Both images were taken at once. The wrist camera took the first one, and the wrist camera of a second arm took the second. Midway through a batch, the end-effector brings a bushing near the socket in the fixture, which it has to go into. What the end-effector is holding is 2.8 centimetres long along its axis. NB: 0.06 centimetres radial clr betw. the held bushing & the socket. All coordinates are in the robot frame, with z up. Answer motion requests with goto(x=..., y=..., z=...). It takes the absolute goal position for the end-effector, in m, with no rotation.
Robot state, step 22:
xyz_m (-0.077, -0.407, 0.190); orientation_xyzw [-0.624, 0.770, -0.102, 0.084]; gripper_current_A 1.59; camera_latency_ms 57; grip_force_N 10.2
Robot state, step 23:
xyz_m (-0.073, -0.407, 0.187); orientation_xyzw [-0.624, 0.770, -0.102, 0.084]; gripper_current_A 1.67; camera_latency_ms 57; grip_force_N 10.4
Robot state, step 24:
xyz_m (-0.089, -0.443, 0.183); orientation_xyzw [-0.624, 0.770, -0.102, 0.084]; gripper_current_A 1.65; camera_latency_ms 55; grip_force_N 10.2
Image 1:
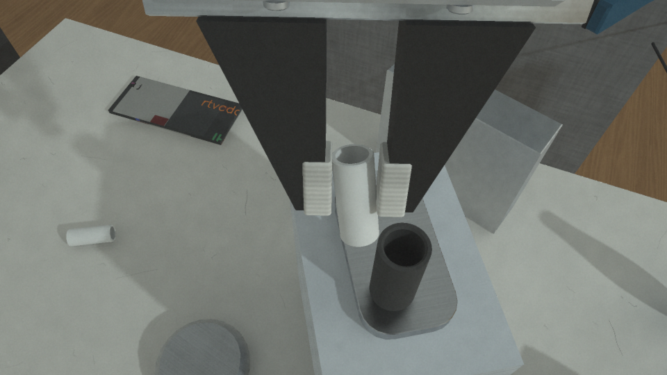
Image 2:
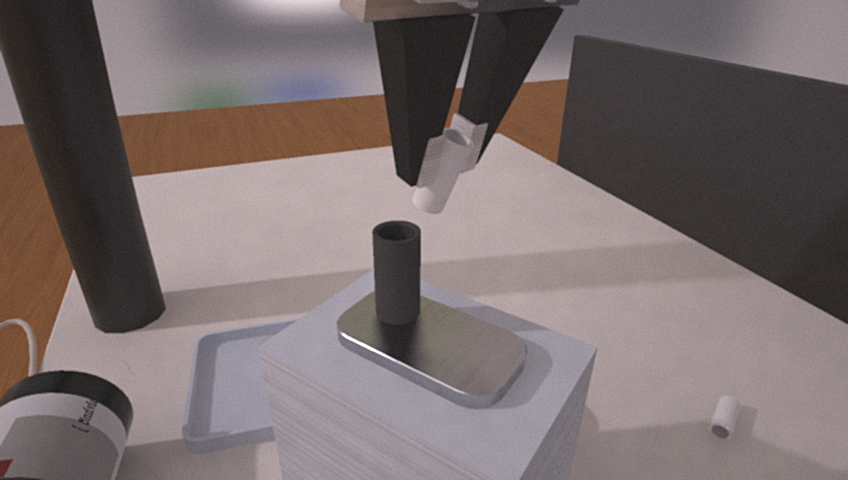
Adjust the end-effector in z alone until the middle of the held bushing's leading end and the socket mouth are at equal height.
goto(x=-0.089, y=-0.443, z=0.177)

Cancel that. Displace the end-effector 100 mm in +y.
goto(x=-0.089, y=-0.343, z=0.183)
